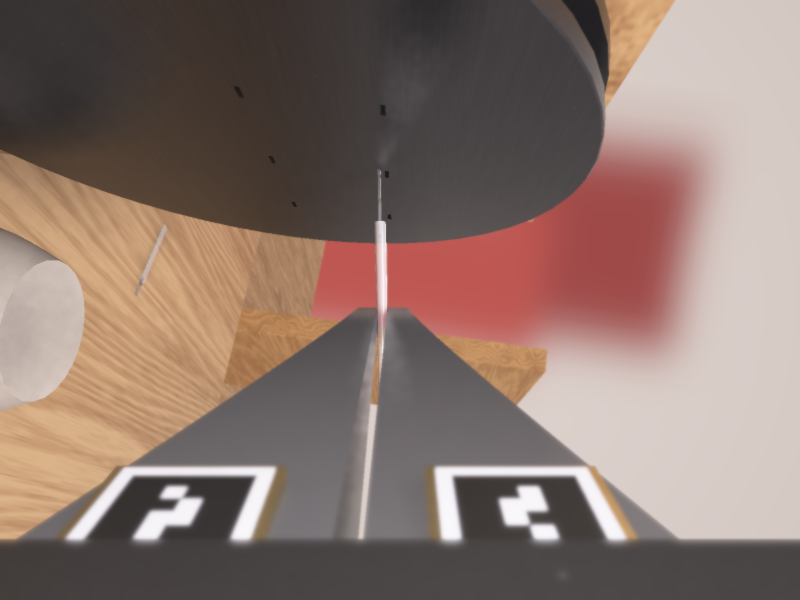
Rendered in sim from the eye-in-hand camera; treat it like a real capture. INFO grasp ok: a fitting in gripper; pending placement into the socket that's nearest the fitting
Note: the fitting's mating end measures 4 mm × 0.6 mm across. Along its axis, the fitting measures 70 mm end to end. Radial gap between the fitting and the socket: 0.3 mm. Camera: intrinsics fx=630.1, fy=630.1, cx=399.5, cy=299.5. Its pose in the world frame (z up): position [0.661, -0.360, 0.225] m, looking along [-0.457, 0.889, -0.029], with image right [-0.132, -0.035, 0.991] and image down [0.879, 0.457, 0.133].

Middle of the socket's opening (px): [386, 174]
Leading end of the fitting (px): [379, 171]
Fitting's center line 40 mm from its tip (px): [382, 325]
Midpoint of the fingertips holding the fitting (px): [382, 314]
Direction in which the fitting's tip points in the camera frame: [-0.03, -0.99, 0.17]
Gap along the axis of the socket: 1 mm
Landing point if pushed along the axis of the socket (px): [379, 169]
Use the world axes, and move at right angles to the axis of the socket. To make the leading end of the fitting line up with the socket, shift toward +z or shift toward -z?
+z
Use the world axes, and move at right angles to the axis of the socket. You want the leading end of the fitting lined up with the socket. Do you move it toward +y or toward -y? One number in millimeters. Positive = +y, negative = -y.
3
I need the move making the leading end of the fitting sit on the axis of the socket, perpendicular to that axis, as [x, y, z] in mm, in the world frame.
[-0.8, 2.7, 1.8]
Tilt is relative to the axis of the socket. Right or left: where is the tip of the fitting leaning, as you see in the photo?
left
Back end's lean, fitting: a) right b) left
a
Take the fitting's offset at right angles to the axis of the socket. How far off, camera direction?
3 mm too close to the camera.
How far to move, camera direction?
3 mm away from the camera.
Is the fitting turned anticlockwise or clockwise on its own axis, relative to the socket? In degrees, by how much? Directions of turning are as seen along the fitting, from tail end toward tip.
Can't tell exactly from this view: probably between 22 deg clockwise and 9 deg anticlockwise. I'd look again from closer, or from another side.
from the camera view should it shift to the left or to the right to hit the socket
to the right
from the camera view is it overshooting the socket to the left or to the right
to the left
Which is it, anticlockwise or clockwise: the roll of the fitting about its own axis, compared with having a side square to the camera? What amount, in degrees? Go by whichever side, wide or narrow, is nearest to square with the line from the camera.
Hard to tell from this view: probably between 20 deg clockwise and 11 deg anticlockwise. A closer look or another angle would help.
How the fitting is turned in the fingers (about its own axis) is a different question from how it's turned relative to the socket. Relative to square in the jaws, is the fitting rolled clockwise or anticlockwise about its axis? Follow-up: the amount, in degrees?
Unclear from this view: somewhere between 8 deg clockwise and 22 deg anticlockwise. I'd look again from closer, or from another side.
